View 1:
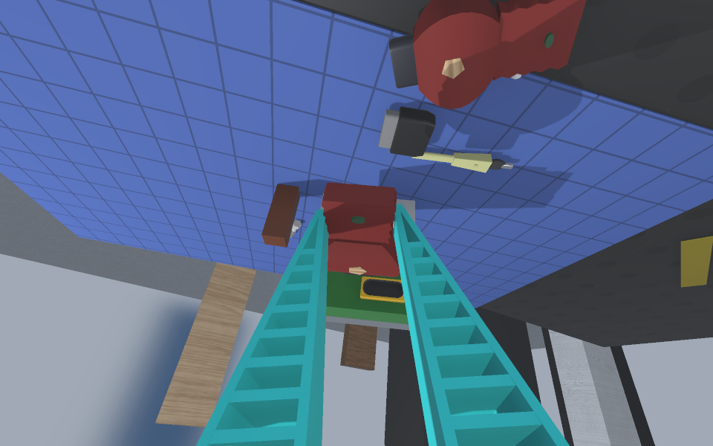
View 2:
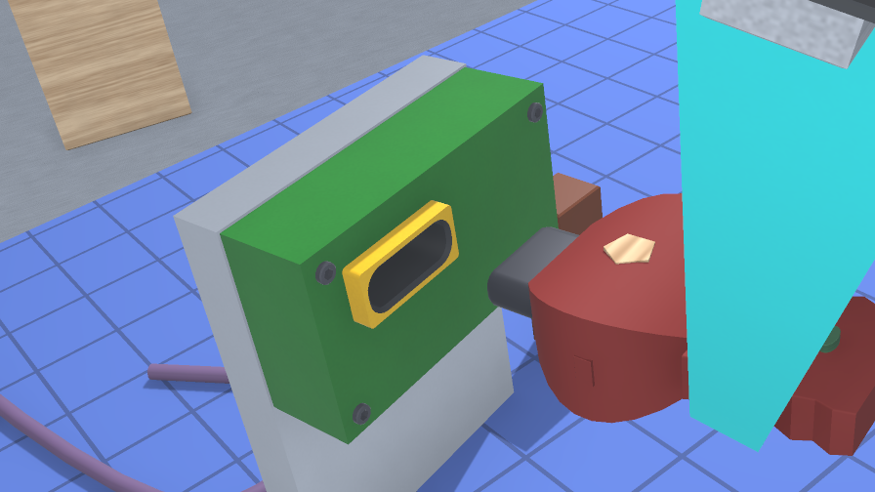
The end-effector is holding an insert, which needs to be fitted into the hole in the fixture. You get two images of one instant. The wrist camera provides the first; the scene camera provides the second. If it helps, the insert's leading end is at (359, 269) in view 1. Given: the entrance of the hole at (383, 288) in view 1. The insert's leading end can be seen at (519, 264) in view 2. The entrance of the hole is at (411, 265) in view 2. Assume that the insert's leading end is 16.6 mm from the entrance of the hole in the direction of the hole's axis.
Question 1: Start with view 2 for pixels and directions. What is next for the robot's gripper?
Move the insert 8 mm down in the image and 16 mm towards the camera. Then push it straight in.
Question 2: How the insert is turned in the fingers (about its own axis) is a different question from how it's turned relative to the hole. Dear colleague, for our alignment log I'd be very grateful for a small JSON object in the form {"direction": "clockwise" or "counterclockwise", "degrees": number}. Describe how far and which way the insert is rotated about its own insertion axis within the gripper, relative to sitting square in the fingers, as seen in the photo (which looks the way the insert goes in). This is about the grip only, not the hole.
{"direction": "clockwise", "degrees": 9}
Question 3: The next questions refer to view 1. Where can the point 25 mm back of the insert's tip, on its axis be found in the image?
(359, 252)
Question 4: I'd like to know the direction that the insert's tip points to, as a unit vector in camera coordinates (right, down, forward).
[0.01, 0.53, 0.85]
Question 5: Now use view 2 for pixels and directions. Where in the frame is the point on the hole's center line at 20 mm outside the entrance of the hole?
(482, 290)
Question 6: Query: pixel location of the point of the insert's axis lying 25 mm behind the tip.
(614, 295)
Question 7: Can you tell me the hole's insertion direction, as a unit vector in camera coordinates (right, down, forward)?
[-0.77, -0.26, 0.59]
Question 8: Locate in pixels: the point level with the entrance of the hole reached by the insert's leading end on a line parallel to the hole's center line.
(462, 245)
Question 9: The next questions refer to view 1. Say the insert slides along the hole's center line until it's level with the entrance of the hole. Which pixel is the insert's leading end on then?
(359, 278)
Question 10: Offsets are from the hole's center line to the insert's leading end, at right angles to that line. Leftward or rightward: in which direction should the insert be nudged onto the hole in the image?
Rightward
